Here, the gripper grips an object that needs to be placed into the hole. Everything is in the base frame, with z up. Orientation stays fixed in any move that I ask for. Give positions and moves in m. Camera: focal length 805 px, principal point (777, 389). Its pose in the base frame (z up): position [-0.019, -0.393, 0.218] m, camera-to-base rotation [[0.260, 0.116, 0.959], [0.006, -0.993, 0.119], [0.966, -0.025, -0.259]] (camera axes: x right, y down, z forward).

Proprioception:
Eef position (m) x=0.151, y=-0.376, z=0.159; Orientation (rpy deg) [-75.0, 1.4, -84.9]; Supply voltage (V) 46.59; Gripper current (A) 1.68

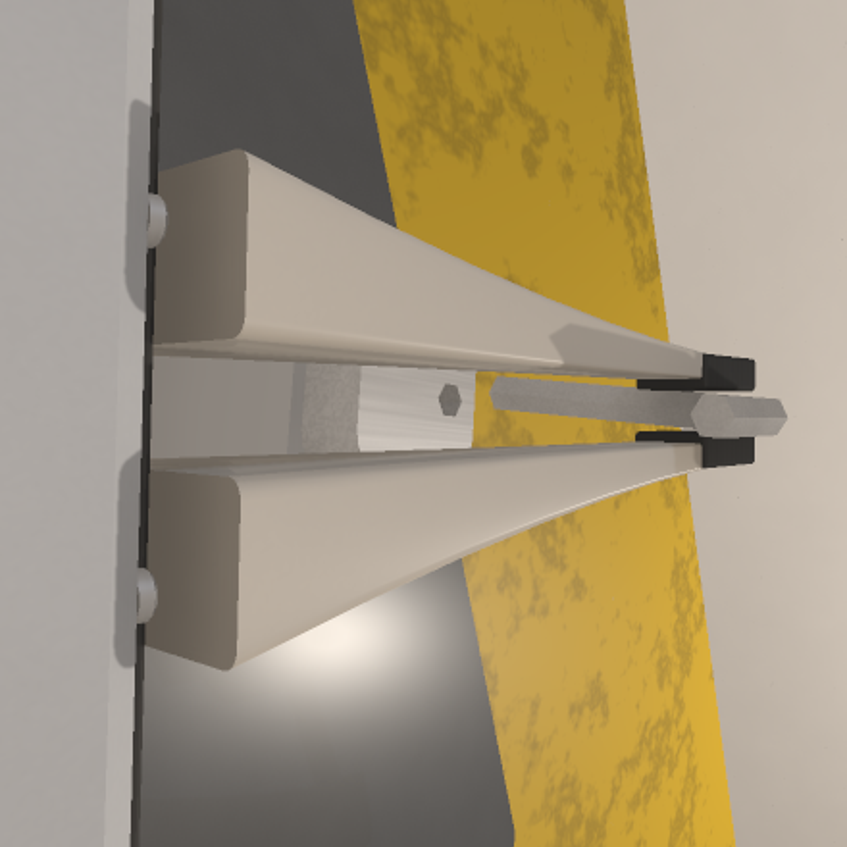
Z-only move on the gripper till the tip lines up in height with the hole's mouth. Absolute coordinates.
x=0.151, y=-0.376, z=0.136
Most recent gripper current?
1.68 A
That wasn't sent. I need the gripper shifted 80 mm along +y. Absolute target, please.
x=0.151, y=-0.296, z=0.159
